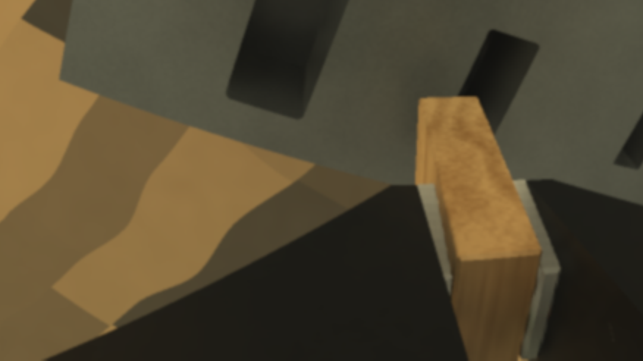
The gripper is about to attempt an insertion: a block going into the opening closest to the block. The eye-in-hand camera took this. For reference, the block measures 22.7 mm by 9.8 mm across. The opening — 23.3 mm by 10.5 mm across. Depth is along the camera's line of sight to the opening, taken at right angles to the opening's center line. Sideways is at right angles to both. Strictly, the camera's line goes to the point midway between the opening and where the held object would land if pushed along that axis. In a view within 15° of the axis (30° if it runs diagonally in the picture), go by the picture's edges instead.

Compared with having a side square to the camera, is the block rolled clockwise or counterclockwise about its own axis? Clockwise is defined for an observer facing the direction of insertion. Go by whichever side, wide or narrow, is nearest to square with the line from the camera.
clockwise

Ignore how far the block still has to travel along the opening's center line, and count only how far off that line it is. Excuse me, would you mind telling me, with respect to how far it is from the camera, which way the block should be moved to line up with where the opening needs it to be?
Nearer the camera

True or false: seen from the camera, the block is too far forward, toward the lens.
False

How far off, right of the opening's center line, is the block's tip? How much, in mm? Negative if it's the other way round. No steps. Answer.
-11.1

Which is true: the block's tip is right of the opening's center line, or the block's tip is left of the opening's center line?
left

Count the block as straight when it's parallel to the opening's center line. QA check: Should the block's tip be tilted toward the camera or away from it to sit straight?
The tip should be tilted 4° toward the camera.

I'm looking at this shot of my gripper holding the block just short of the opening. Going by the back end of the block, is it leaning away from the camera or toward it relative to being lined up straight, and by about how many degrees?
Toward the camera, 4°

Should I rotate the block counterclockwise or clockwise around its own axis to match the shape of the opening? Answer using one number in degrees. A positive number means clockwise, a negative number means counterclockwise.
20

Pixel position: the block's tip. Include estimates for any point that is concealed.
(444, 154)

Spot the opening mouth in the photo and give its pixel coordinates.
(488, 92)

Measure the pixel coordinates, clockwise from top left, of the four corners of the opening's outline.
(490, 28), (541, 44), (486, 149), (437, 136)

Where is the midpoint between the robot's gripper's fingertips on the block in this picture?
(466, 227)

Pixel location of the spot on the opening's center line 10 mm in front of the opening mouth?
(502, 121)

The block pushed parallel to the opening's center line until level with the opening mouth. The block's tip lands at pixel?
(436, 127)

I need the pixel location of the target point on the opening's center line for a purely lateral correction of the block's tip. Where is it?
(500, 117)
